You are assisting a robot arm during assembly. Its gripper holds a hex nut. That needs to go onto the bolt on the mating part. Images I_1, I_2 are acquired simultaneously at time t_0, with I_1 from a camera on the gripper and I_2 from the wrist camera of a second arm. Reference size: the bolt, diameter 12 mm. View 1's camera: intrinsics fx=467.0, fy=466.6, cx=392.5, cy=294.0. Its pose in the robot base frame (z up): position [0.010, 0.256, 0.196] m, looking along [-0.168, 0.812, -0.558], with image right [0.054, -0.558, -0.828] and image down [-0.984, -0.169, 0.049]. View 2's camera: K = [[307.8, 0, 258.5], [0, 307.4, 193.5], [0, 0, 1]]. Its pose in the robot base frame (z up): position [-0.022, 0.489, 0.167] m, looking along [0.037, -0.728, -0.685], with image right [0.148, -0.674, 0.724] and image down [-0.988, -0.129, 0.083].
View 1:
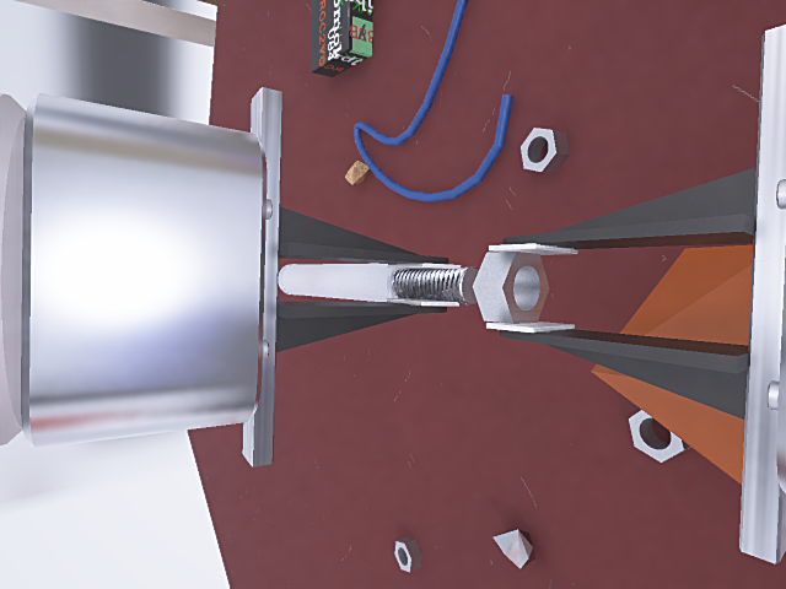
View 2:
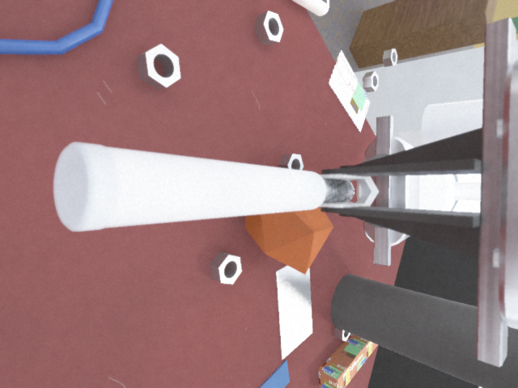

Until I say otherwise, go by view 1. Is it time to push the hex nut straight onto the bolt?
Yes. It's lined up and straight, so push it straight on.
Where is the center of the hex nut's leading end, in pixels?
(496, 287)
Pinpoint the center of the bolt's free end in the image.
(473, 286)
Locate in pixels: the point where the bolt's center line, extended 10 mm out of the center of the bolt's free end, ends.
(500, 287)
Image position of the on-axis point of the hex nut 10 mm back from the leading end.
(526, 288)
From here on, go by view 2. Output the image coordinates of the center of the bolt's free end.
(342, 191)
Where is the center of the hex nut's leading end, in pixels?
(349, 191)
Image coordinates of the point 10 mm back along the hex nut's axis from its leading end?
(356, 191)
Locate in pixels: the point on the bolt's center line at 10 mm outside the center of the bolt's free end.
(350, 191)
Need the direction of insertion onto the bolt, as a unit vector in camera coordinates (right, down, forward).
[-0.61, 0.00, -0.79]
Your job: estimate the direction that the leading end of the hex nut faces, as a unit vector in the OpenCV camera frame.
[-0.61, 0.00, -0.79]
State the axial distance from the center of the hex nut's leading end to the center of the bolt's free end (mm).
8.7 mm
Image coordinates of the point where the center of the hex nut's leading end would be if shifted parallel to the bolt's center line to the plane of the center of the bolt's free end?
(342, 191)
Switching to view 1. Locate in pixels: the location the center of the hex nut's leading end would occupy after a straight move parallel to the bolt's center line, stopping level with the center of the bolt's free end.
(473, 286)
